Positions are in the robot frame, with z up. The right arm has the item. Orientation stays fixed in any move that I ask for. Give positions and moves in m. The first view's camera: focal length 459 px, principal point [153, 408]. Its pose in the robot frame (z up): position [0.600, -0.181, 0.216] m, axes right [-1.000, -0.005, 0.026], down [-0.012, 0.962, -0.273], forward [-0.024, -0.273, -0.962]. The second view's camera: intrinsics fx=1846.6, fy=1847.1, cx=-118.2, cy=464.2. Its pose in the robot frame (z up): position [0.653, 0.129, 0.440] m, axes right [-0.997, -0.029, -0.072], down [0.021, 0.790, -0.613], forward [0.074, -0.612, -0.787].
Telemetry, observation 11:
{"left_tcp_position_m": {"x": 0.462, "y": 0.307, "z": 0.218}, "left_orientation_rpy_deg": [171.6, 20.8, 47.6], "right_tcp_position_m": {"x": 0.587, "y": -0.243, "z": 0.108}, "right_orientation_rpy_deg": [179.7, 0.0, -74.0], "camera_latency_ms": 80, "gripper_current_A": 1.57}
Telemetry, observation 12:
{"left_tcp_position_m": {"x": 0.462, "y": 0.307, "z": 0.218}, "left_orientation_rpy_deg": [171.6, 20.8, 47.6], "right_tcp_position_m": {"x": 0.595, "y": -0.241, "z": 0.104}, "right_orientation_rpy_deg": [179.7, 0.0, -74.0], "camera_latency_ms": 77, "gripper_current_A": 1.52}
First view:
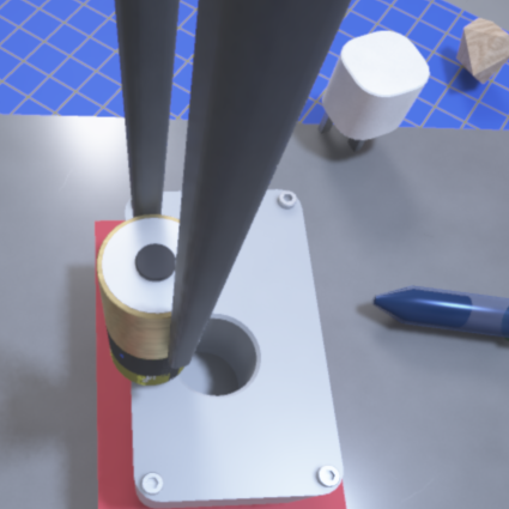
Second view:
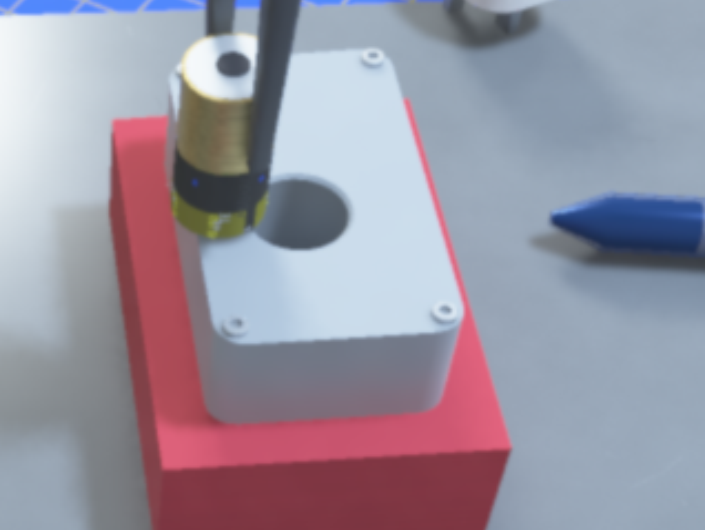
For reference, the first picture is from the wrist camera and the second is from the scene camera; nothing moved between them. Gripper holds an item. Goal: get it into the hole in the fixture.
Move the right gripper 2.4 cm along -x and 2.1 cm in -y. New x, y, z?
{"x": 0.571, "y": -0.262, "z": 0.104}

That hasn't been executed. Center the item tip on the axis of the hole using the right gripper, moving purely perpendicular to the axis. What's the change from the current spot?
{"x": -0.022, "y": 0.001, "z": 0.000}

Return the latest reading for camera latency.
77 ms

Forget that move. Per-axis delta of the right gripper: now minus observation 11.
{"x": 0.008, "y": 0.002, "z": -0.004}
